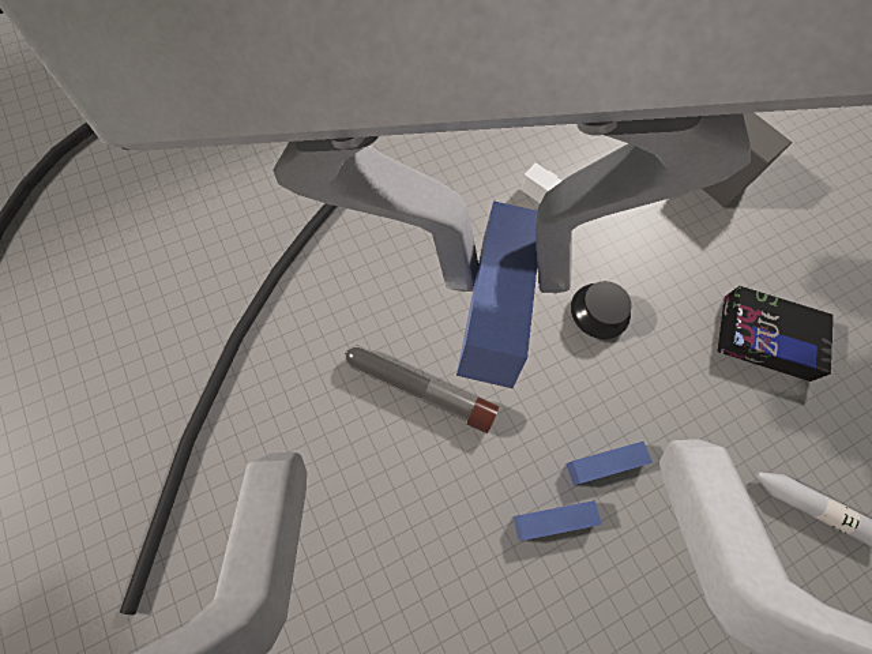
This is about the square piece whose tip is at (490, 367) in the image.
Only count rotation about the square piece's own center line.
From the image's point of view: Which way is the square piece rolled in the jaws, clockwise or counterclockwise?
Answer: clockwise
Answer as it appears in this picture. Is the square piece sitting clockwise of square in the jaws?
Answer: yes
